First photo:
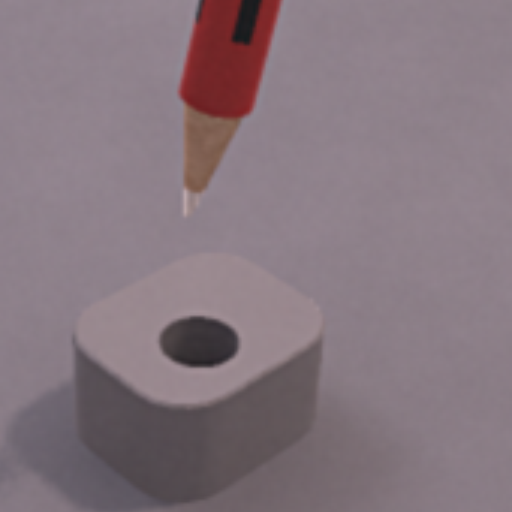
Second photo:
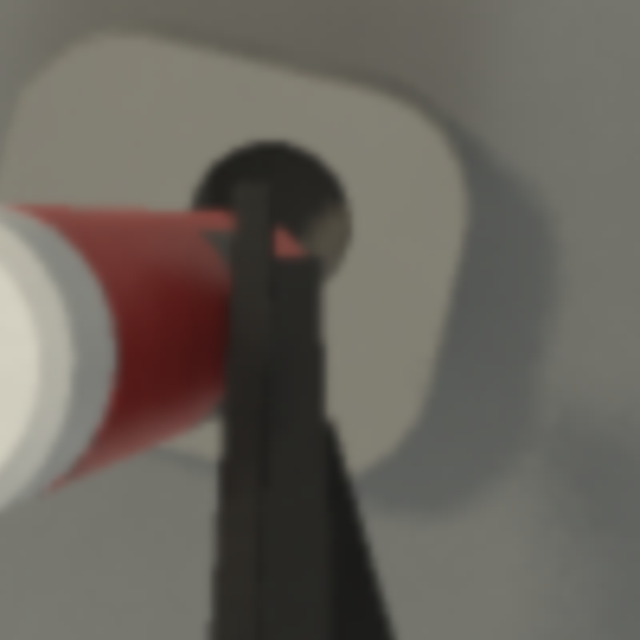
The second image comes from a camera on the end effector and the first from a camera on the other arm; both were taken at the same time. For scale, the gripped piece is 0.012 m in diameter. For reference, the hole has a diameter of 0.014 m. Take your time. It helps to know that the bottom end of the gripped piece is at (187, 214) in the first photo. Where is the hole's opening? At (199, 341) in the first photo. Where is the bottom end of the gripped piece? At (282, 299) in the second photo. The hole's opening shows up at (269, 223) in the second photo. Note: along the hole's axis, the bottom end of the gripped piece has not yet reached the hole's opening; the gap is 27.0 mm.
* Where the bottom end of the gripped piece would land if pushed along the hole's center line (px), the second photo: (298, 245)
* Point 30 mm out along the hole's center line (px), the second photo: (246, 280)
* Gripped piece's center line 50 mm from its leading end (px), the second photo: (130, 326)
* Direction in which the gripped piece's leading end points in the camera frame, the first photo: [-0.20, 0.83, 0.52]
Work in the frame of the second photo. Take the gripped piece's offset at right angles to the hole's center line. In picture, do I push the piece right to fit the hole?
No
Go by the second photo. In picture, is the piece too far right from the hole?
Yes
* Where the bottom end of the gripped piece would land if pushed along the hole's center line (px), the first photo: (182, 345)
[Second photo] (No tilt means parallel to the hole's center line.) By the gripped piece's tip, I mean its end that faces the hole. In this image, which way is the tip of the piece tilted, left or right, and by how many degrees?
Right, 6 degrees
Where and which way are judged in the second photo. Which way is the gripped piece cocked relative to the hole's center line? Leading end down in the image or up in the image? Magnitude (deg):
Down, 8°
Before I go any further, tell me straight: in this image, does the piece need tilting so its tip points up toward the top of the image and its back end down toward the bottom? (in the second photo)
Yes
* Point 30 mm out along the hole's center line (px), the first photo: (205, 196)
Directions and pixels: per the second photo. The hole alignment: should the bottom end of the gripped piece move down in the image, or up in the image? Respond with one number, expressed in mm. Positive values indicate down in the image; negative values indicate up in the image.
-1.8
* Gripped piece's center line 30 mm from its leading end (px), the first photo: (227, 52)
